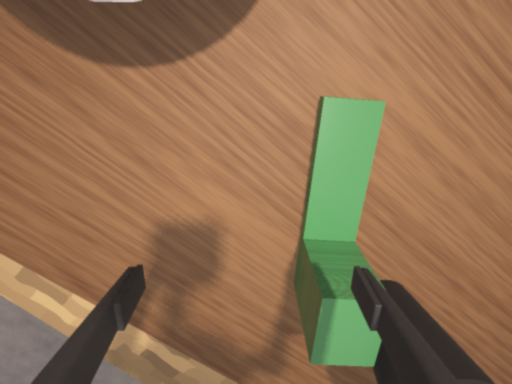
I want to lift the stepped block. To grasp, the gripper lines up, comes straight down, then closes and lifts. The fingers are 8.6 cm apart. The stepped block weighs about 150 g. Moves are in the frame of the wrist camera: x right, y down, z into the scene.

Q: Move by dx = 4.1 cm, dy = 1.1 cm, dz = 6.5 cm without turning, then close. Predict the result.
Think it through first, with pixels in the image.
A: Open fingertips: (247, 264) and (382, 265)
Their height above the table: 3.6 cm
Way in: clear.
The fingers overlap it by 3.6 cm from their tips.
Width at the pads: 3.7 cm
Once gripped, the pads press on it head-on.
Weight: about 150 g
Center of mass: (334, 262), 0.4 cm horizontally from the middle of where it's gripped
The pads can hold that.
Answer: It's held firmly, and lifts cleanly.
